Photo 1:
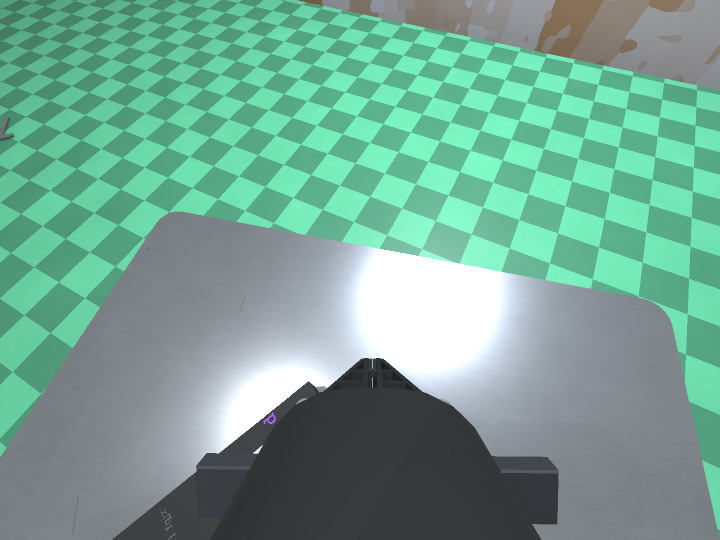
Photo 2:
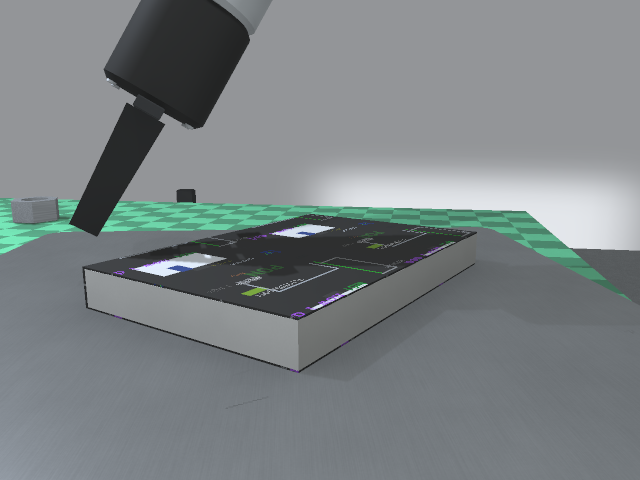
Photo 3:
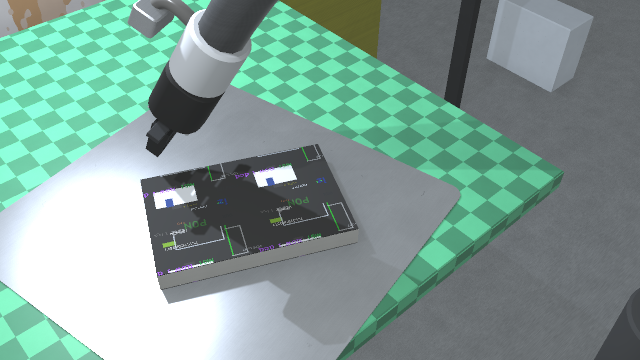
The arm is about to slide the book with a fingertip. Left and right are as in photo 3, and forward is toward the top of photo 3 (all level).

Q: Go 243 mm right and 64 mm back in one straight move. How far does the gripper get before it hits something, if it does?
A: All the way
